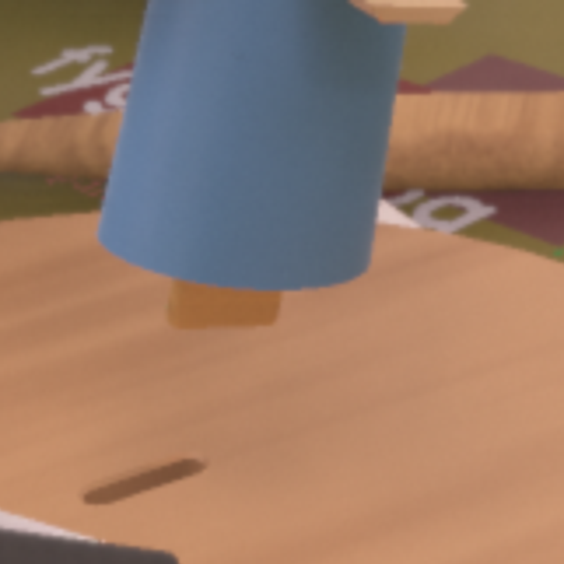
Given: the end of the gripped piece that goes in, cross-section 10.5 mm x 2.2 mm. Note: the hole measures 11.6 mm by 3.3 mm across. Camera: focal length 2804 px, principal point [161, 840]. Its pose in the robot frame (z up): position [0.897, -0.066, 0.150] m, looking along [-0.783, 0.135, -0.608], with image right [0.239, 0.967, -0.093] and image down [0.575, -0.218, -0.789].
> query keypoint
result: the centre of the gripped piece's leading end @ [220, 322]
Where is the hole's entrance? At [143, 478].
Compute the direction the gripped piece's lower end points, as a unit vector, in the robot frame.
[0.03, -0.27, -0.96]
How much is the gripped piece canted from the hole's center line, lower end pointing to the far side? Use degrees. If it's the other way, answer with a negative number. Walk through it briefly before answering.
If it were straight, the gripped piece would be seen about 63° from end-on
It's seen about 69° from end-on
Its upper end leans 69 - 63 = 6° to the far side, so its lower end points to the near side
=> -6
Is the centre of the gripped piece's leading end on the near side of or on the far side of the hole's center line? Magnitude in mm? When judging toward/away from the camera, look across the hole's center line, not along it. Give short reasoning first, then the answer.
Lower end at [220, 322], hole at [143, 478]
Gap along the axis ≈ 15.6 mm
Pushed straight in, it lands at [235, 484]
Its miss has a component of 15.8 px to the near side
Scale that way ≈ 5.81 px/mm
Offset = 15.8 / 5.81 = 2.7 mm
=> Near side, 2.7 mm
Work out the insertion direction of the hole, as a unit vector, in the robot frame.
[0.00, 0.00, -1.00]
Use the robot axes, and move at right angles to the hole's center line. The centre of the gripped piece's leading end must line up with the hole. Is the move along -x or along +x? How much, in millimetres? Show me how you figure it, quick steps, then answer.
Move right ≈ -7.9 mm, along [0.20, 0.98, 0.00]
Move to the far side ≈ 2.7 mm, along [-0.98, 0.20, 0.00]
x: -7.9 × 0.2 + 2.7 × -0.98 = -4.2 mm
=> -x, 4.2 mm
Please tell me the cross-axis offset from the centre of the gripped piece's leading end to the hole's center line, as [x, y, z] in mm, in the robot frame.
[-4.2, -7.2, 0.0]
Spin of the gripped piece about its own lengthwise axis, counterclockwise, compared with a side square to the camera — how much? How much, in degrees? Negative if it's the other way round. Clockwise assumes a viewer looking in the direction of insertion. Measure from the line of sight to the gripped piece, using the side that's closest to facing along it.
32
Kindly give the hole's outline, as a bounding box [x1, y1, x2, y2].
[83, 454, 204, 502]
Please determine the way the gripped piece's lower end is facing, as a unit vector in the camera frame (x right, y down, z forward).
[-0.16, 0.84, 0.52]
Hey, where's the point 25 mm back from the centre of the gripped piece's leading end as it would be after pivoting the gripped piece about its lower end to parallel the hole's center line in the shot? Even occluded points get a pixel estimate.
[195, 34]
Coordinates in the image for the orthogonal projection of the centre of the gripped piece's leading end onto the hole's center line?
[126, 317]
